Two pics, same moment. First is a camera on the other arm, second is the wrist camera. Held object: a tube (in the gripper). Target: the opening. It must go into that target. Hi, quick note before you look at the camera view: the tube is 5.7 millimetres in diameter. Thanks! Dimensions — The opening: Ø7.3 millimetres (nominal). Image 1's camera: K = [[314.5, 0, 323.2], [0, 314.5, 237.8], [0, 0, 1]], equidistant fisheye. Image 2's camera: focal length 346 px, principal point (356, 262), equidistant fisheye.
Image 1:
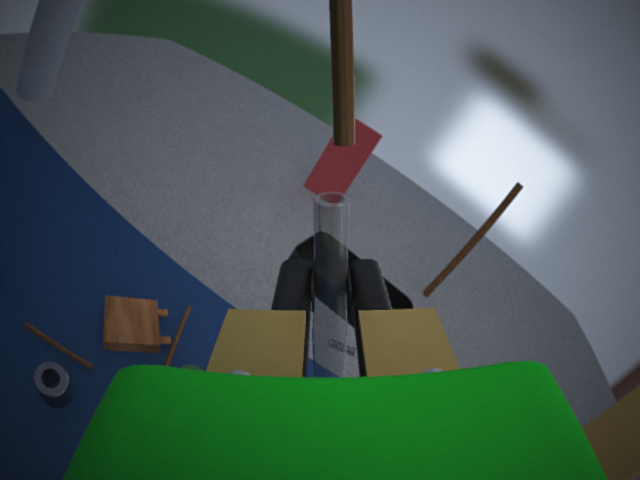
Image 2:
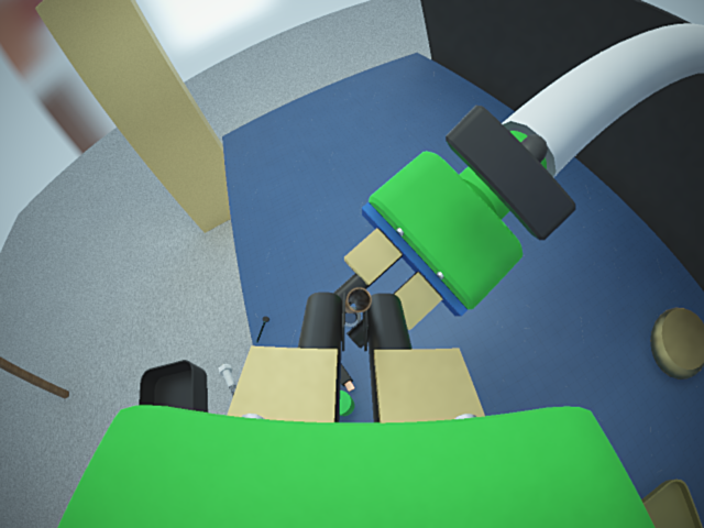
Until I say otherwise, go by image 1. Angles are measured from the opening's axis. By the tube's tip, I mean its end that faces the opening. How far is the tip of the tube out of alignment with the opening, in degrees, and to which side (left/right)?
1.9 degrees, right
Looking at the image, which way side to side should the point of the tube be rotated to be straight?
Left
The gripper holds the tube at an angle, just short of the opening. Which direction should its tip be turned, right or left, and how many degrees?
Left, 1.9 degrees
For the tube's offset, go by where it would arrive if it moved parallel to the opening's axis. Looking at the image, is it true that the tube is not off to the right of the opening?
No
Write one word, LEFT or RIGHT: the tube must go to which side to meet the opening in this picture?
LEFT
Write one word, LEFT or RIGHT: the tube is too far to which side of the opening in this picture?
RIGHT
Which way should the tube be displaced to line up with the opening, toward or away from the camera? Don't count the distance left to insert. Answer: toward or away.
away
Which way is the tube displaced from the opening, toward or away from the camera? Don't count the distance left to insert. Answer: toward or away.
toward
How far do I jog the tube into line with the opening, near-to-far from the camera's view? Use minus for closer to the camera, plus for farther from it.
+2.3 mm
